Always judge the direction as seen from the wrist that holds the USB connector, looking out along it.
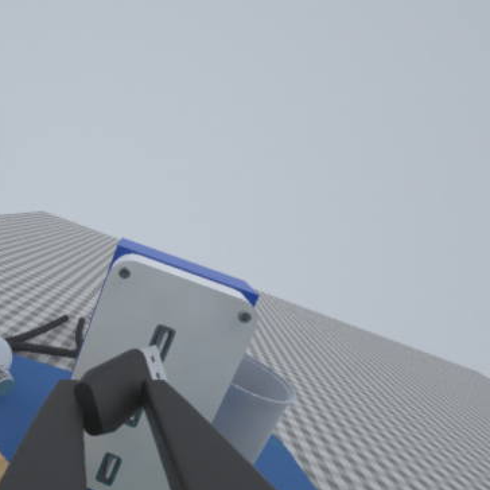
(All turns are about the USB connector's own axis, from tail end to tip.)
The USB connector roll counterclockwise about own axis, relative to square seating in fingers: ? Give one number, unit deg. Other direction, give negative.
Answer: 20
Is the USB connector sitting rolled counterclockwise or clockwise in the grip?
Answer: counterclockwise
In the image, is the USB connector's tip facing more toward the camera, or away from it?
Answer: away
